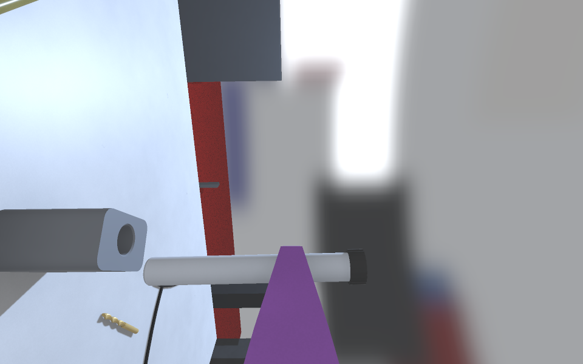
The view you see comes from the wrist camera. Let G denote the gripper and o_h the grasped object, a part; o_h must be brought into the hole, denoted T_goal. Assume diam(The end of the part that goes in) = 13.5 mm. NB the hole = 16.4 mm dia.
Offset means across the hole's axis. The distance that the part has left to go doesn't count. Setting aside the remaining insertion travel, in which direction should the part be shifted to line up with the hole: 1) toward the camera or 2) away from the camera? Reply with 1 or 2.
2

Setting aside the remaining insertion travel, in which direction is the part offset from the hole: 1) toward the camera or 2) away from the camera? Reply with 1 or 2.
1

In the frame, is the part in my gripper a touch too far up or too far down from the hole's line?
down

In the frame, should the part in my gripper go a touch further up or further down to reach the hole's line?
up
